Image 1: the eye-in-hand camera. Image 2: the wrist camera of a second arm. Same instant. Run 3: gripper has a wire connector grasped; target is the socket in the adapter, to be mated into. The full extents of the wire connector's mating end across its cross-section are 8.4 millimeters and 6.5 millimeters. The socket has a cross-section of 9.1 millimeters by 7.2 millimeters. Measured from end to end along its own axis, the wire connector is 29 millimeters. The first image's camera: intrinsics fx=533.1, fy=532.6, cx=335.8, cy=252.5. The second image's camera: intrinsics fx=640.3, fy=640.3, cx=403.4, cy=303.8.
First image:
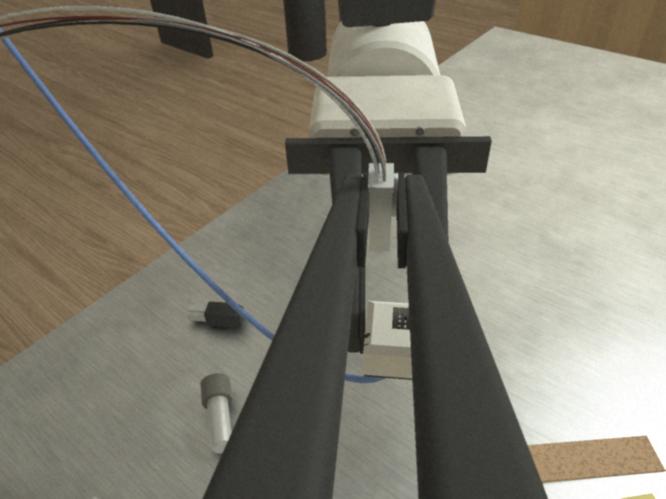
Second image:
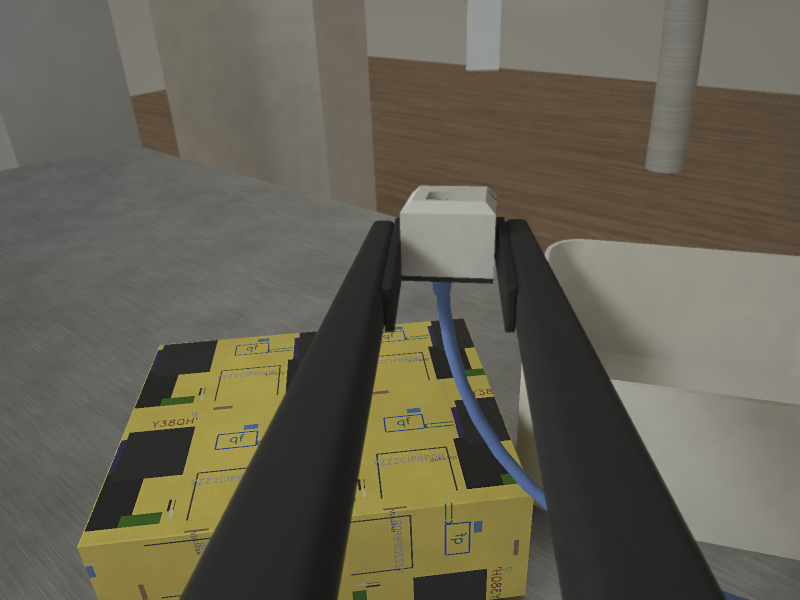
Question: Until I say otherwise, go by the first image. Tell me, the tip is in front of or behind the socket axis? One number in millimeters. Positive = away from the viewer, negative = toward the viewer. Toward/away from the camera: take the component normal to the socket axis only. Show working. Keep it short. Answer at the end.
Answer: The first image: tip at [379, 242], socket at [402, 318]
The second image: tip at [482, 70], socket at [442, 195]
Let g be the gap along the axis, d the offset away from the first image's camera, and s the offset to the right in the first image
s ≈ -8.9 mm
In the first image it looks 23.6 mm out along the axis: 0.54 g + 0.84 d + 0.04 s = 23.6
In the second image it looks 25.3 mm out along the axis: 0.98 g - 0.21 d + 0.02 s = 25.3
Solving: g = 28.2 mm, d = 10.4 mm
So: 10.4
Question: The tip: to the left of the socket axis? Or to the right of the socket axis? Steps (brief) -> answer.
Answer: Tip at [379, 242], socket at [402, 318]
Gap along the axis ≈ 28.3 mm
Pushed straight in, it lands at [378, 293]
Its miss has a component of 25.1 px to the left
Scale that way ≈ 2.83 px/mm
Offset = 25.1 / 2.83 = 8.9 mm
So: Left
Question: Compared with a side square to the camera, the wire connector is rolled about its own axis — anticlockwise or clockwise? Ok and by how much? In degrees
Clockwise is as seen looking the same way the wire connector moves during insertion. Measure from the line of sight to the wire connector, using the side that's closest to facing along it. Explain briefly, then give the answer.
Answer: Across its tip, its midline runs from [369, 241] to [390, 242]
Square to the camera, that would run from [369, 241] to [390, 242]
So it's rolled about 0°
So: 0°
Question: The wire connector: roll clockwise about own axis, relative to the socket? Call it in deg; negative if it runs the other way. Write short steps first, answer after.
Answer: Across its tip, its midline runs from [369, 241] to [390, 242]
Matched to the socket, that would run from [369, 241] to [389, 242]
So it's rolled about 2° anticlockwise
So: -2
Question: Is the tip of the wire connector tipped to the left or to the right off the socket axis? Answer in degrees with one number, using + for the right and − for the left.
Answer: 0
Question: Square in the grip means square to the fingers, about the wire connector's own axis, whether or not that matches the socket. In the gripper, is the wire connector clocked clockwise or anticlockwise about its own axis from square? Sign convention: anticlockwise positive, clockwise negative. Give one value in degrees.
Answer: 0
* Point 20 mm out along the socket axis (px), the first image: [405, 284]
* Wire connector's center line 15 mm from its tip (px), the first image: [380, 209]
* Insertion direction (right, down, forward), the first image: [0.05, 0.64, 0.77]
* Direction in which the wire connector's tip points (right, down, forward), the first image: [0.05, 0.64, 0.77]
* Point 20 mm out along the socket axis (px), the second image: [443, 108]
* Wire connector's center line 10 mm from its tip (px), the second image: [483, 17]
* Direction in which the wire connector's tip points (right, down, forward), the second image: [0.02, 0.93, 0.37]
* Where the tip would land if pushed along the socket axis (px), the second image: [478, 206]
